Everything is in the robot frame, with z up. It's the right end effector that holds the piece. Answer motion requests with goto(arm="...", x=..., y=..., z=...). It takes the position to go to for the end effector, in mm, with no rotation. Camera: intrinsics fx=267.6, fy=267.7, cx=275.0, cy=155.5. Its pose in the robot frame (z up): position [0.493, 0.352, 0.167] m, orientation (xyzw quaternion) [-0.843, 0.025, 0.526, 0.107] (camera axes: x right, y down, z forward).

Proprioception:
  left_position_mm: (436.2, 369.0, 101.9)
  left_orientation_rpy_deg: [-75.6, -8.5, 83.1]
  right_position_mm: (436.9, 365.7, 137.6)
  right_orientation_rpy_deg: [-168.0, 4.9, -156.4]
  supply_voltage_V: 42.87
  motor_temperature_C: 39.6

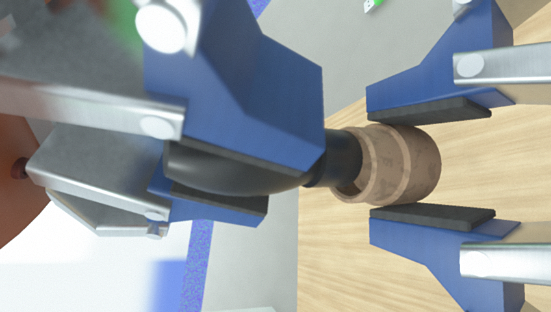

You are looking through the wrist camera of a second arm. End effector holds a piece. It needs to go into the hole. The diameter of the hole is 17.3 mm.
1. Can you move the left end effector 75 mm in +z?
goto(arm="left", x=436.2, y=369.0, z=176.9)
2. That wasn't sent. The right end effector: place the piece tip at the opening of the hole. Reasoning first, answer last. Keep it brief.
Now at (436.9, 365.7, 137.6)
Move by (0.5, -1.7, -0.8)
x: 436.9 + 0.5 = 437.4
y: 365.7 - 1.7 = 364.0
z: 137.6 - 0.8 = 136.8
Answer: goto(arm="right", x=437.4, y=364.0, z=136.8)
